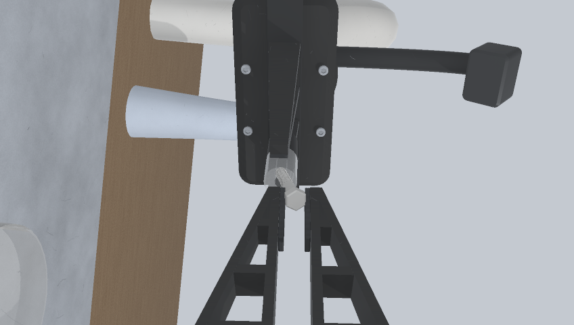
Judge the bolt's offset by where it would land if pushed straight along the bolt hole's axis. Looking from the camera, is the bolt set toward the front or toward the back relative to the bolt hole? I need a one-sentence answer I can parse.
It is set toward the front.

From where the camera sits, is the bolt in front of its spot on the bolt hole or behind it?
in front

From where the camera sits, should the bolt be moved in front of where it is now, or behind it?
behind

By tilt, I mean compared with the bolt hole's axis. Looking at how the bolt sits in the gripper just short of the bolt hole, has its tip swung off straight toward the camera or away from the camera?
Its tip has swung 9° away from the camera.

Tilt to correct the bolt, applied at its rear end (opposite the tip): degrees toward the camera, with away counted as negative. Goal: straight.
-9°

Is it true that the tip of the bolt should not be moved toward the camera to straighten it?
No

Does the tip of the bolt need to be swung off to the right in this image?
Yes.

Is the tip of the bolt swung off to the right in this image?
No.

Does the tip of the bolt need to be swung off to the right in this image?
Yes.
